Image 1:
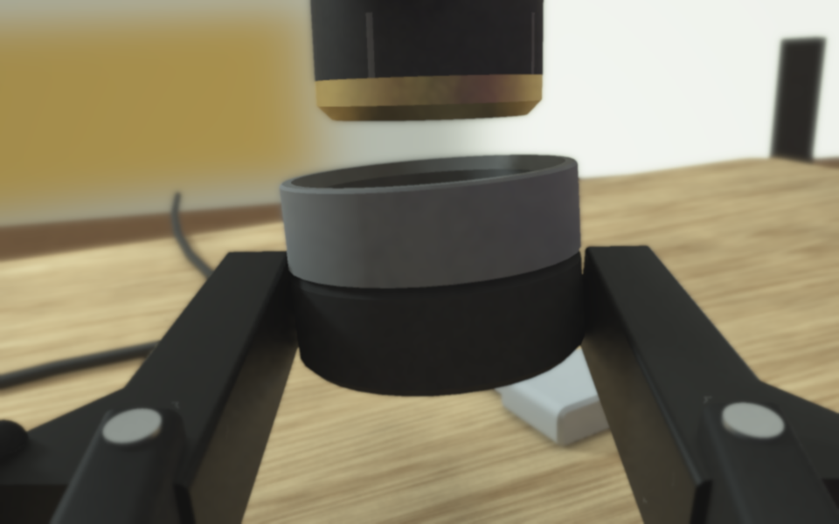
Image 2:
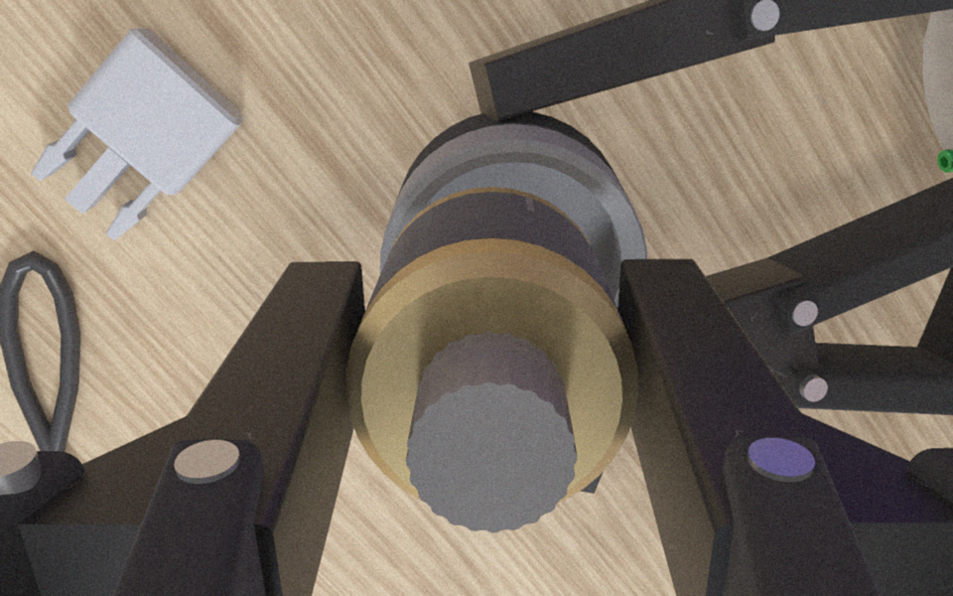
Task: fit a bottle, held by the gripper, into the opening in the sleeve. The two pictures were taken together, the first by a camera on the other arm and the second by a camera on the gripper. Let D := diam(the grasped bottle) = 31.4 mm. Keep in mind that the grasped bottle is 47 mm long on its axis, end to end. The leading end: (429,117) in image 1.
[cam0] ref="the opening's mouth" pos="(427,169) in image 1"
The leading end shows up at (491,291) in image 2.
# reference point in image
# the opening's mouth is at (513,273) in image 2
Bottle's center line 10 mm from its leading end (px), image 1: (427,43)
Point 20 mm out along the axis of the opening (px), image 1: (415,18)
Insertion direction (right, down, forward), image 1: [0.08, 0.97, 0.21]
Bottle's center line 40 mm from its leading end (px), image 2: (491,423)
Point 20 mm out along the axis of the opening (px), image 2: (517,329)
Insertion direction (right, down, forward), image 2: [0.02, -0.39, 0.92]
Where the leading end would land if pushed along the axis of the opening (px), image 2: (491,273)
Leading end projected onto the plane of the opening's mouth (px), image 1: (433,166)

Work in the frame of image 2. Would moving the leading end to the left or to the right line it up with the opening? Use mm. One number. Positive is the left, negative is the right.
-3

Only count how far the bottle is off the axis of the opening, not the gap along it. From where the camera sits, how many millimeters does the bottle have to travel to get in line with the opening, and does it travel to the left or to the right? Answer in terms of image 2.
3 mm, to the right

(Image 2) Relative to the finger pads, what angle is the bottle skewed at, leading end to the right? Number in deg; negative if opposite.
0

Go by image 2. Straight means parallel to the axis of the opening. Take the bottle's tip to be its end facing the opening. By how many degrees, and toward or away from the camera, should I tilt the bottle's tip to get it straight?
3 degrees, toward the camera.
